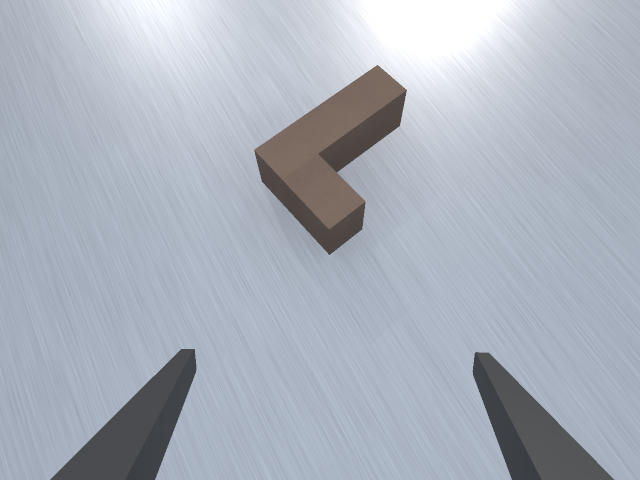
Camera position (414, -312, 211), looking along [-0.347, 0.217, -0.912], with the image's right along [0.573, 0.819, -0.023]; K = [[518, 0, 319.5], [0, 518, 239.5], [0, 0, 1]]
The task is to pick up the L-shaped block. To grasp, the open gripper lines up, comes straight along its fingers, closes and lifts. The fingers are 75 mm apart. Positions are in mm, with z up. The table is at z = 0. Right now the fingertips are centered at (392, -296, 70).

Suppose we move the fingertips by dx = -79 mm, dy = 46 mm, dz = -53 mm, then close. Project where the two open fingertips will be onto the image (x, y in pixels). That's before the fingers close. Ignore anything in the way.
(227, 173) and (399, 174)

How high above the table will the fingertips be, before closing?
17 mm

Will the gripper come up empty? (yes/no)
no
